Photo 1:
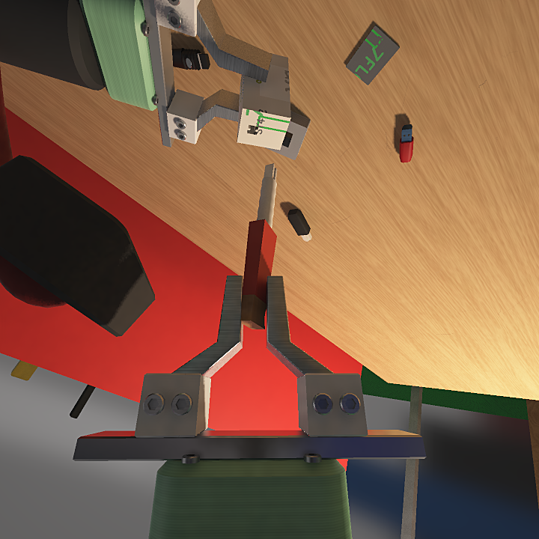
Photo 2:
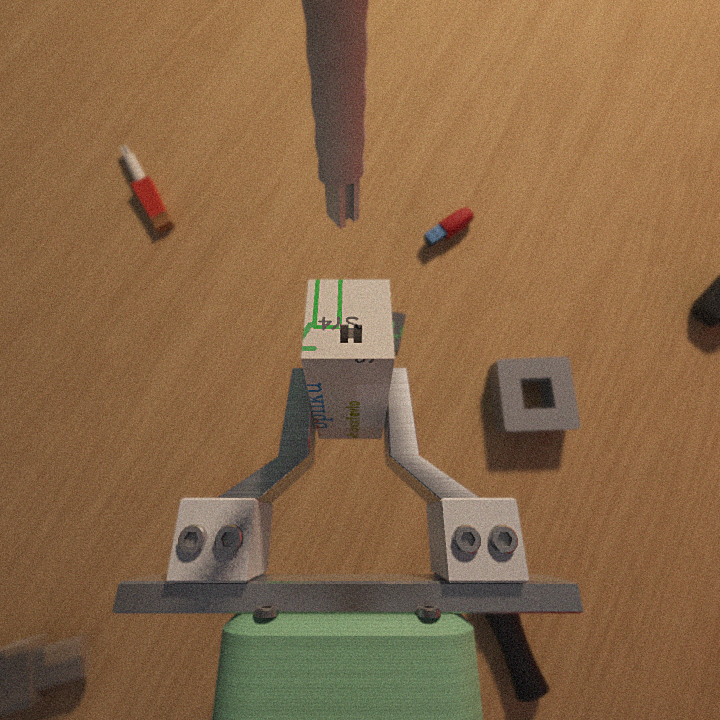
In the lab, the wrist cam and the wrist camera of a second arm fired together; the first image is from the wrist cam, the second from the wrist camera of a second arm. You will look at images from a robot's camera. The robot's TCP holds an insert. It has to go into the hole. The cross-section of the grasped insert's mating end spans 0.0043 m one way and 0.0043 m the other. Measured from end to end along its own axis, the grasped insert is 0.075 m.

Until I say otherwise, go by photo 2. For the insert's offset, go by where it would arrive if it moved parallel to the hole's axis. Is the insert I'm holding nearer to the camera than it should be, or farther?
It's farther than it should be.
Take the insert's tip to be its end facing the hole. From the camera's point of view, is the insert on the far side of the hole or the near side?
The far side
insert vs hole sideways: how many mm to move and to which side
1.0 mm, right
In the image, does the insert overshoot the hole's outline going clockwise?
No.
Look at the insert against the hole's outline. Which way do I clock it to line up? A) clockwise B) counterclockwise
A
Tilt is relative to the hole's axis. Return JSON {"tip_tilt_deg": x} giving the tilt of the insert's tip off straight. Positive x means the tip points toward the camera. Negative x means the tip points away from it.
{"tip_tilt_deg": -6}
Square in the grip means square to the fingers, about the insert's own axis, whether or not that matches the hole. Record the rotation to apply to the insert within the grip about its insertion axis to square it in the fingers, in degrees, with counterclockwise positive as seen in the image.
-25°
